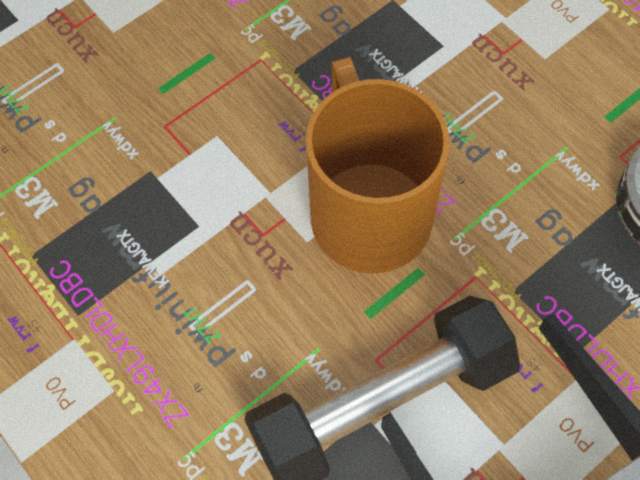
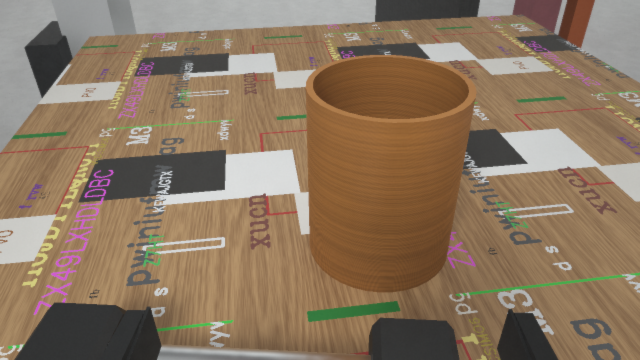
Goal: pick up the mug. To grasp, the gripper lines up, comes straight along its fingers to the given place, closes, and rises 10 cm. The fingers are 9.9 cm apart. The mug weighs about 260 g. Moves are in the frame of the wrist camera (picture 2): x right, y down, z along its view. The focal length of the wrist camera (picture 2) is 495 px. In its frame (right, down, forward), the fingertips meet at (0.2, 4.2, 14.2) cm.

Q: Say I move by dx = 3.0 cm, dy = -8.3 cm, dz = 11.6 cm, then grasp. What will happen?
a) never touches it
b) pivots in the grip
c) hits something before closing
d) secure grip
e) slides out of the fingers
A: d

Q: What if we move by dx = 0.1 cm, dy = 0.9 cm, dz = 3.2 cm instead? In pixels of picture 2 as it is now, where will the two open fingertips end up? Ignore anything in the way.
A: (189, 326) and (472, 328)

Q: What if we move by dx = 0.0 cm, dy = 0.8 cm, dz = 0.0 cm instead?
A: (156, 355) and (502, 358)
